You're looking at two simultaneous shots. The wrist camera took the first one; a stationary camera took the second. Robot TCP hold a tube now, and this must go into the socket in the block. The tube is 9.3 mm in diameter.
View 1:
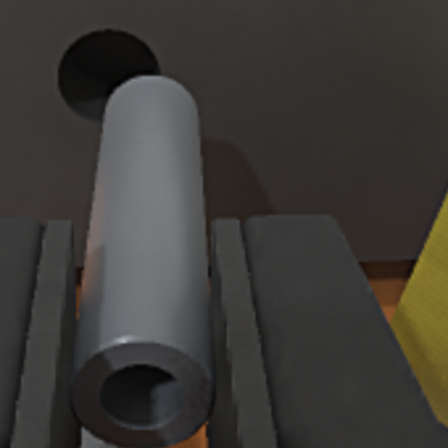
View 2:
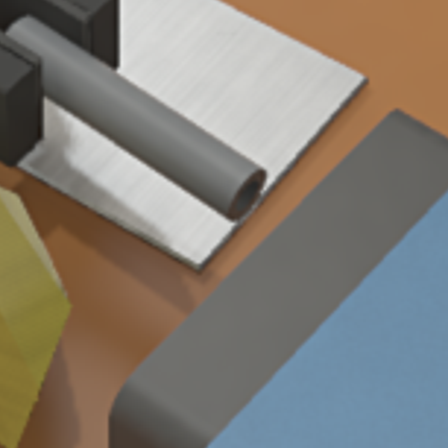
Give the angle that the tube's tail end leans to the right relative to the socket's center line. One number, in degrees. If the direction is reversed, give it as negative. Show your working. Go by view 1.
Tip at (151, 119)
30 mm back along its center line: (146, 273)
If it were straight, that would be at (155, 276)
The difference has a component of 9.6 px to the left
At about 13.49 px/mm, that's 9.6 / 13.49 = 0.7 mm
Its tail end leans asin(0.7 / 30) = 1° that way, so its tip points to the right
Answer: -1
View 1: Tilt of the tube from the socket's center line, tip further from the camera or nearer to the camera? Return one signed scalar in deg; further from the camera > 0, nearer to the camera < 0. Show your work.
If it were straight, the tube would be seen about 23° from end-on
It's seen about 23° from end-on
Its tail end leans 23 - 23 = 0°
Answer: 0
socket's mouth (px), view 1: (109, 78)
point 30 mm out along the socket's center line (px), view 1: (100, 205)
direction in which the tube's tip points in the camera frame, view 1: [0.03, -0.29, 0.96]
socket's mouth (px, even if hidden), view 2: (333, 220)
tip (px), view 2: (247, 195)
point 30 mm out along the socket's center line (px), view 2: (169, 118)
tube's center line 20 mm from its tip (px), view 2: (142, 125)
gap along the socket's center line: 12.1 mm
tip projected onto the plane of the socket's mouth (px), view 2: (315, 237)
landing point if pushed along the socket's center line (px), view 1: (150, 75)
